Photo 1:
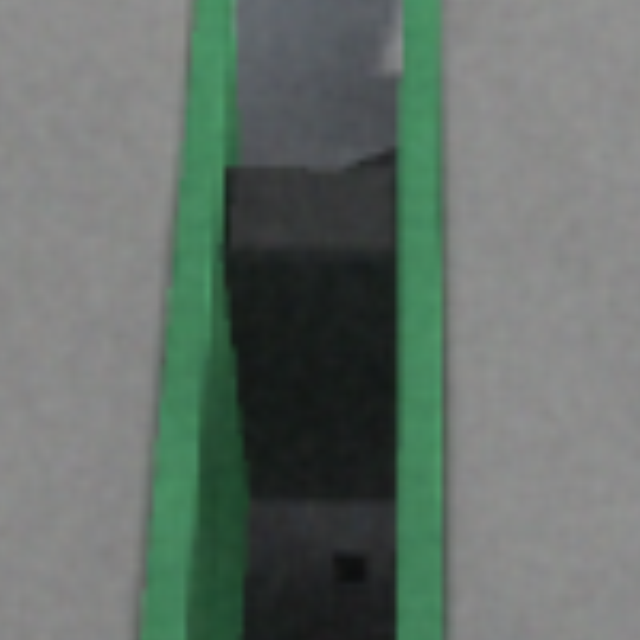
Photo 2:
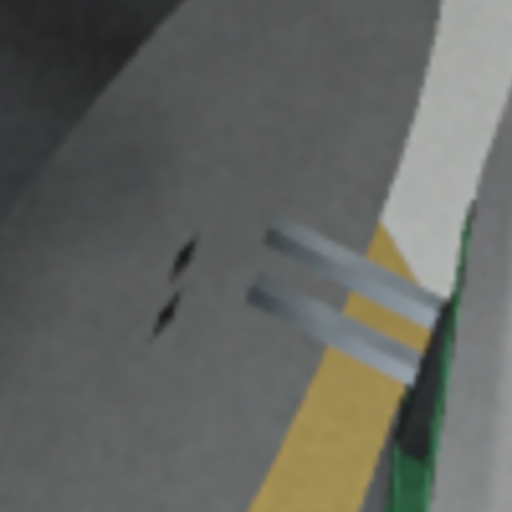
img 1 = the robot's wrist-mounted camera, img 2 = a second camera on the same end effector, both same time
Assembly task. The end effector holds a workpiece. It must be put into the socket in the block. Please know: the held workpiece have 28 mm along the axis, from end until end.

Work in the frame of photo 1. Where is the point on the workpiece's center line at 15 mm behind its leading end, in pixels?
(321, 370)
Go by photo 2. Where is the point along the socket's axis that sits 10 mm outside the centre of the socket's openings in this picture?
(440, 431)
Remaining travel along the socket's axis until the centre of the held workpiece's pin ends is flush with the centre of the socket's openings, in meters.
0.0022 m
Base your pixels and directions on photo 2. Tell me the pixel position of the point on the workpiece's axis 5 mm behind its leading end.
(397, 326)
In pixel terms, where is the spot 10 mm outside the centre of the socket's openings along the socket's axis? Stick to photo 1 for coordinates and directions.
(376, 479)
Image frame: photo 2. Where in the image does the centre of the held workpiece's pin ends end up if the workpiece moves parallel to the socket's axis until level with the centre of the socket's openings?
(203, 226)
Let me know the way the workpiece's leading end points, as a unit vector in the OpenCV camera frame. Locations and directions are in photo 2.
[-0.90, -0.42, 0.13]
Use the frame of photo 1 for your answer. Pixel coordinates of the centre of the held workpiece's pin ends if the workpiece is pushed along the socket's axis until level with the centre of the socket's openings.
(333, 545)
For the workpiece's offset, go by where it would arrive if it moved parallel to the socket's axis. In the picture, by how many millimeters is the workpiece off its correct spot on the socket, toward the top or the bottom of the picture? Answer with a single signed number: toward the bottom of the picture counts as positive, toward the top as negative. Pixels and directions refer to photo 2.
-2.1 mm
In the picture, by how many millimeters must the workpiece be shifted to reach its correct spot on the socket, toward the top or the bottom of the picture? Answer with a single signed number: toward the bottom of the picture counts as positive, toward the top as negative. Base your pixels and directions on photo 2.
+2.1 mm
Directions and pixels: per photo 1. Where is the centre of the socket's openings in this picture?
(380, 567)
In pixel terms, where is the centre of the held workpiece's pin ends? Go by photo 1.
(331, 527)
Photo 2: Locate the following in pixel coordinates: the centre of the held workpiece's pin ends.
(261, 258)
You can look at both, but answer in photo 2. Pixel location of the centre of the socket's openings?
(174, 287)
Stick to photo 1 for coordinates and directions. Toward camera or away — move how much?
1.1 mm toward the camera.
